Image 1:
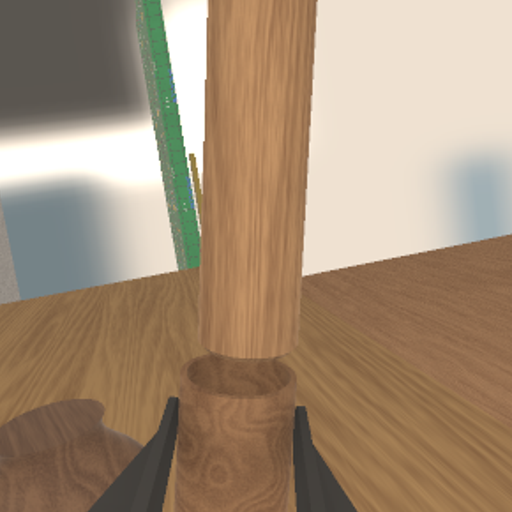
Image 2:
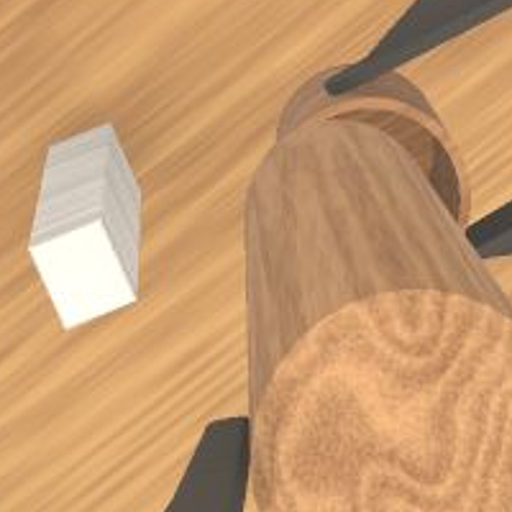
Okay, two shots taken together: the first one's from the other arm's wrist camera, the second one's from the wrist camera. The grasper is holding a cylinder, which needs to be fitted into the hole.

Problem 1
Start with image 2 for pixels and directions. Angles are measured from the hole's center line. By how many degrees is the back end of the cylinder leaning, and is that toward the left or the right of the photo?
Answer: 2°, toward the right.
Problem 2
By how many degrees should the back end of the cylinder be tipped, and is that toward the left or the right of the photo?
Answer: 2°, toward the left.
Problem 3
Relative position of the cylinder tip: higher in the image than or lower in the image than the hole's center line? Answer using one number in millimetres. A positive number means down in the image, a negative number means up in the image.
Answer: 0
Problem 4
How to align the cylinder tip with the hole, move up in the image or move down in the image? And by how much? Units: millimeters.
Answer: 0 mm
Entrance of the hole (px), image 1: (238, 373)
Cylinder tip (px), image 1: (247, 344)
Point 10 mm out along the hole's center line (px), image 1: (240, 338)
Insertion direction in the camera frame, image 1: [-0.06, 0.99, 0.10]
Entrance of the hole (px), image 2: (370, 198)
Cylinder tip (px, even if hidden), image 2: (336, 210)
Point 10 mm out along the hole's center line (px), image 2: (373, 211)
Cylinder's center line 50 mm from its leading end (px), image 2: (361, 289)
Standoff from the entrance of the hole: 6 mm
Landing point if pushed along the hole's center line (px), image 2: (335, 202)
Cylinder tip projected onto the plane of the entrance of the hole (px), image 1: (246, 366)
